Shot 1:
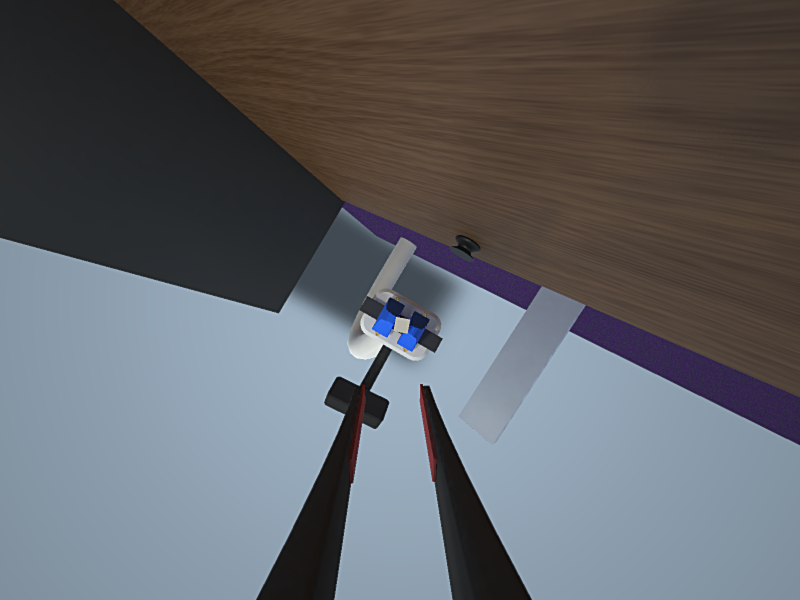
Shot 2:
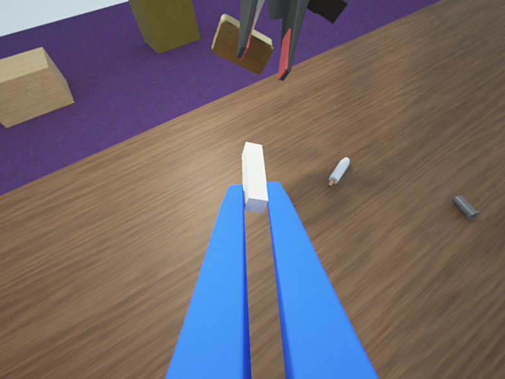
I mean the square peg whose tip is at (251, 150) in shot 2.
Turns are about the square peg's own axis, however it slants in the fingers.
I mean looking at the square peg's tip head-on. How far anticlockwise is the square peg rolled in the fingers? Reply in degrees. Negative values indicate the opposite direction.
19
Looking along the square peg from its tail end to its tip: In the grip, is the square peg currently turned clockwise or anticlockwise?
clockwise
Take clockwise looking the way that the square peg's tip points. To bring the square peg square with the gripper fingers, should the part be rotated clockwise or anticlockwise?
anticlockwise
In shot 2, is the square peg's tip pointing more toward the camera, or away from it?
away
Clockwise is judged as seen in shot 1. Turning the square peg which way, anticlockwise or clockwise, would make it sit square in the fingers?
clockwise
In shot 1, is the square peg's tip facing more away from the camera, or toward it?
toward
